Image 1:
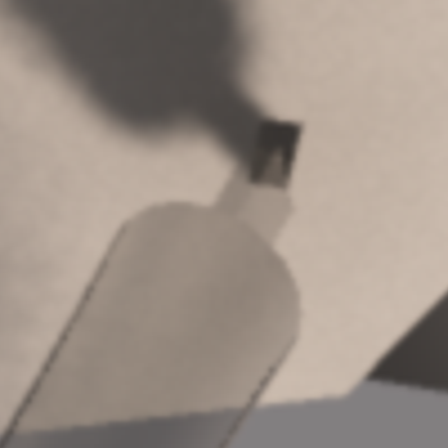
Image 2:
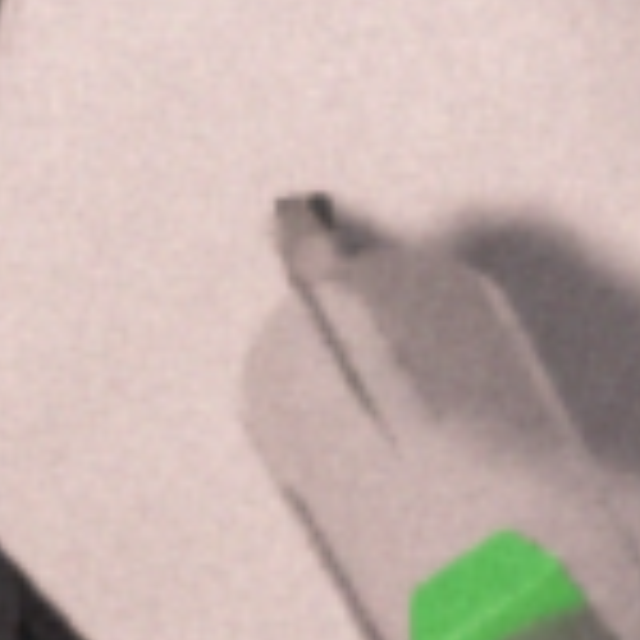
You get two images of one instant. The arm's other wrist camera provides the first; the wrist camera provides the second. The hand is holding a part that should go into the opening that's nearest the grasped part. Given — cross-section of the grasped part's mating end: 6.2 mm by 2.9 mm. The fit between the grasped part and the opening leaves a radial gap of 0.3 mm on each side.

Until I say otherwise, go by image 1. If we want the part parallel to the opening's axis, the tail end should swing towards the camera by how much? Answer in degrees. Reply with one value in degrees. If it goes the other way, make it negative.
+1.4

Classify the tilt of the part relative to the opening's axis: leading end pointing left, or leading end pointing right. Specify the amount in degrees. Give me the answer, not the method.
Right, 14.5°

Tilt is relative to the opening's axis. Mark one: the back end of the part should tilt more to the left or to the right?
right

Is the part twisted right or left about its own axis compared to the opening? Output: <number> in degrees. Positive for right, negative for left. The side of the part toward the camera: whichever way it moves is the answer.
-22.7

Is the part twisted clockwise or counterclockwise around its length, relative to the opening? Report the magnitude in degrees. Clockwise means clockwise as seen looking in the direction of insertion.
Counterclockwise, 22.7°

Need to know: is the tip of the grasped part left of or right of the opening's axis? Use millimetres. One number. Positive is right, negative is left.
0
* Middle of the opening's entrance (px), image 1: (275, 154)
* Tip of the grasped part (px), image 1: (270, 179)
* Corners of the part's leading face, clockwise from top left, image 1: (247, 148), (279, 147), (293, 209), (262, 210)
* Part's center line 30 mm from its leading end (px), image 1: (132, 411)
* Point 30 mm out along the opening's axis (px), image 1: (236, 397)
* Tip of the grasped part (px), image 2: (306, 242)
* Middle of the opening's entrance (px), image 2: (308, 240)
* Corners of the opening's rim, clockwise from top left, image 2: (273, 198), (330, 191), (343, 280), (287, 288)
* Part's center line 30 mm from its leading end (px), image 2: (467, 531)
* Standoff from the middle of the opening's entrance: 2 mm
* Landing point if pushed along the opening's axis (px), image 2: (305, 224)
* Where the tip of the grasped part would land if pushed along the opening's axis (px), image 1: (272, 165)
